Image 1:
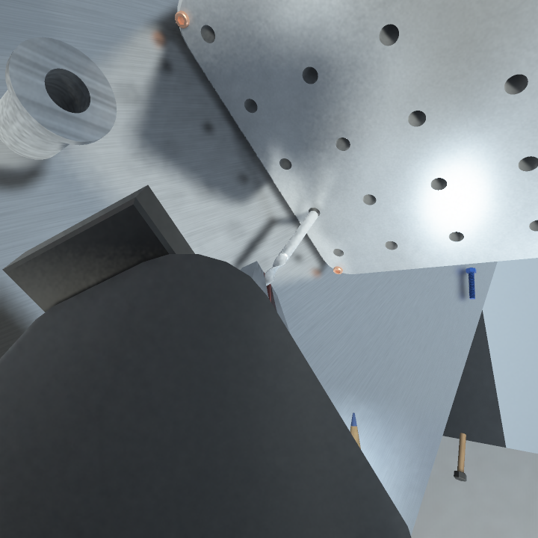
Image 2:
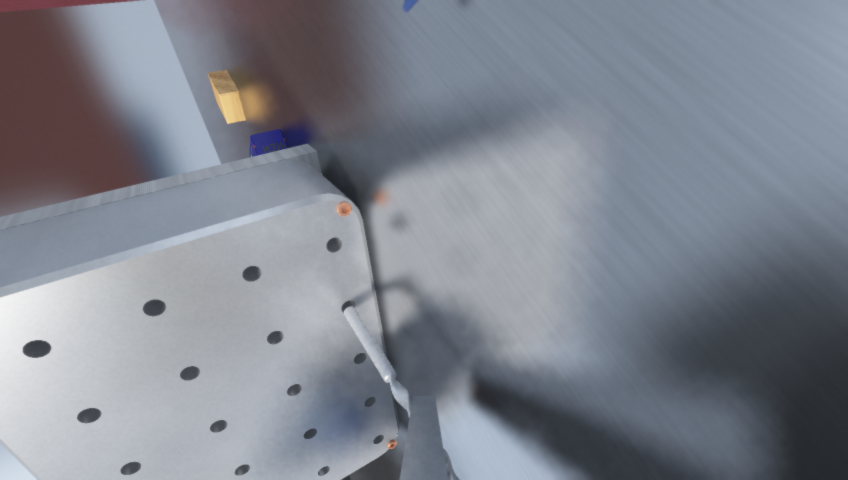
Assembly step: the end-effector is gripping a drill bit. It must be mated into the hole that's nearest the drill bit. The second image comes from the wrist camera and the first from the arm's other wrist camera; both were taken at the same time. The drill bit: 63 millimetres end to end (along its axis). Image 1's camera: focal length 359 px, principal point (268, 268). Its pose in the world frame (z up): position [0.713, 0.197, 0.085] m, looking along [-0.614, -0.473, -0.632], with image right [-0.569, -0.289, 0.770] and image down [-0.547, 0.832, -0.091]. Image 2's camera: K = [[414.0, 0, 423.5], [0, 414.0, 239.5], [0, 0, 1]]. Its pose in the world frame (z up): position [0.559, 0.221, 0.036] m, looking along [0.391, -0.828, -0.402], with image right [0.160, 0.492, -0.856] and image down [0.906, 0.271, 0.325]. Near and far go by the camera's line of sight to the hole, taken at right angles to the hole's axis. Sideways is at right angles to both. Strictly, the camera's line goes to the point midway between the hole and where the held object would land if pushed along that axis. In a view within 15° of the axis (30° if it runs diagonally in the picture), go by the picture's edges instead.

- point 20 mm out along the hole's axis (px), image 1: (297, 247)
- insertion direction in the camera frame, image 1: [0.37, -0.74, 0.56]
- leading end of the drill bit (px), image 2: (348, 310)
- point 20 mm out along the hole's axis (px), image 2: (374, 344)
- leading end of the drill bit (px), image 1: (313, 214)
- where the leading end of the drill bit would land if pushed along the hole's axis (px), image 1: (315, 211)
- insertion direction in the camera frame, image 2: [-0.51, -0.41, 0.76]
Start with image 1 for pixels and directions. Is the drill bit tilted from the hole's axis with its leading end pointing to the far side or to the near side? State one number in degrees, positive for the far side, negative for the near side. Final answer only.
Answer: 5.9
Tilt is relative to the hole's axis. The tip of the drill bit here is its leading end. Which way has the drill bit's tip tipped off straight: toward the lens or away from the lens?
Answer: Away from the lens, by 5.9°.
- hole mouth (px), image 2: (348, 306)
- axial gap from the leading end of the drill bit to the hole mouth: 1.5 mm
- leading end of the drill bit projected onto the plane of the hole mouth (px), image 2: (347, 307)
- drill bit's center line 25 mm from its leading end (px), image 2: (385, 369)
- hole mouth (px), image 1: (314, 212)
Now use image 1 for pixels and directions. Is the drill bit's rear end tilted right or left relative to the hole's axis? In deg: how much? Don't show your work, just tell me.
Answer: left, 6.8°
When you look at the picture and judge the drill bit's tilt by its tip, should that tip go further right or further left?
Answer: The tip should go further left.
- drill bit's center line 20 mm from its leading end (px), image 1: (293, 243)
